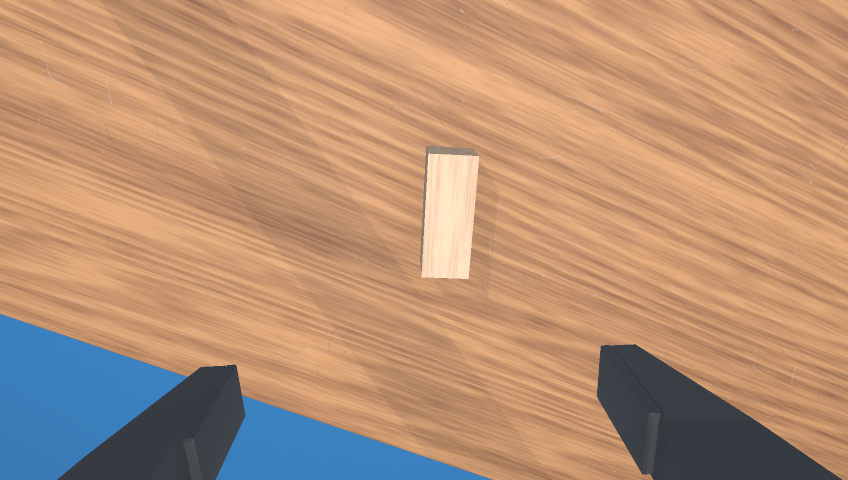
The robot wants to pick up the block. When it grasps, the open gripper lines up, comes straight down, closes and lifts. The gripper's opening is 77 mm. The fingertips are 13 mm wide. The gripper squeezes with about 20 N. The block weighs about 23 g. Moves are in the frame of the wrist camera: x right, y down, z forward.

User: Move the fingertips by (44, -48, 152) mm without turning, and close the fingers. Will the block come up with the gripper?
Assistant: No

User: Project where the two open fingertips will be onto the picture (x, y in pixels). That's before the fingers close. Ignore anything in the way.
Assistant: (434, 209) and (583, 202)
